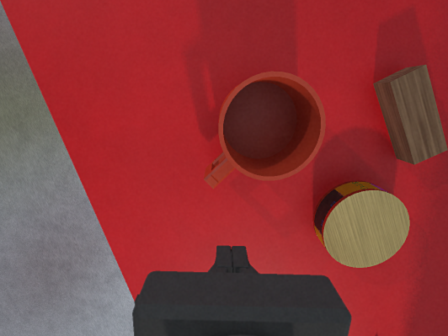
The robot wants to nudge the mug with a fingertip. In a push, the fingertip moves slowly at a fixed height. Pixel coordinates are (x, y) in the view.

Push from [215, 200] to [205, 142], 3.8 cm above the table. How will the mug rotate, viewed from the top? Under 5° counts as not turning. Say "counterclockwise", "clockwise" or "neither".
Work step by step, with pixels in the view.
In the view, it goes mostly up.
The center of mass is at [258, 128].
The push's line passes left of the center of mass.
Pushing up, left of the center of mass, turns it clockwise.
Answer: clockwise
